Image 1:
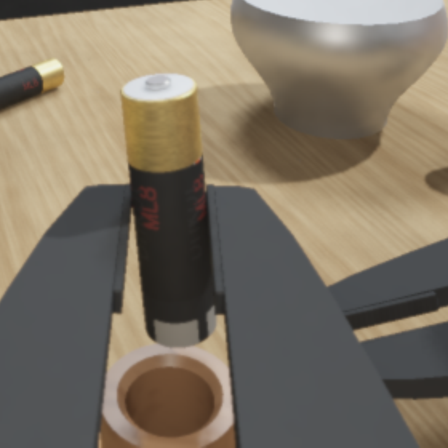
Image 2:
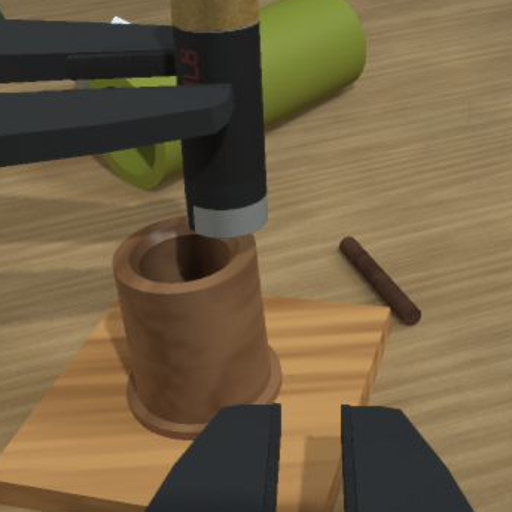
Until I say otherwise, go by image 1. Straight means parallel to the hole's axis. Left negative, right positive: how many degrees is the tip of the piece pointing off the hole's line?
5°
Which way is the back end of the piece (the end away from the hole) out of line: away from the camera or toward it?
Away from the camera
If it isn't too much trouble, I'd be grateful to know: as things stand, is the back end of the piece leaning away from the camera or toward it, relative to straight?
Away
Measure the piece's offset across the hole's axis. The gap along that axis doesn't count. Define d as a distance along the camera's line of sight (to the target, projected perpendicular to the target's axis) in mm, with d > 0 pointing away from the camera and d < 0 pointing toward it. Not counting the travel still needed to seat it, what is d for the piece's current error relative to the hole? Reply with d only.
9.4
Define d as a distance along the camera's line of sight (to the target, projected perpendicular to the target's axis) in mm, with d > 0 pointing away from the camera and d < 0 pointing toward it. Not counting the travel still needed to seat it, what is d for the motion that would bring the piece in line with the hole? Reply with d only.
-9.4
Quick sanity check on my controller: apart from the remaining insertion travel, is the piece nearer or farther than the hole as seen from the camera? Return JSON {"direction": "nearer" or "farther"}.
{"direction": "farther"}
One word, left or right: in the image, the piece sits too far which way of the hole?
right
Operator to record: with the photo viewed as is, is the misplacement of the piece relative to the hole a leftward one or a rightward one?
Rightward
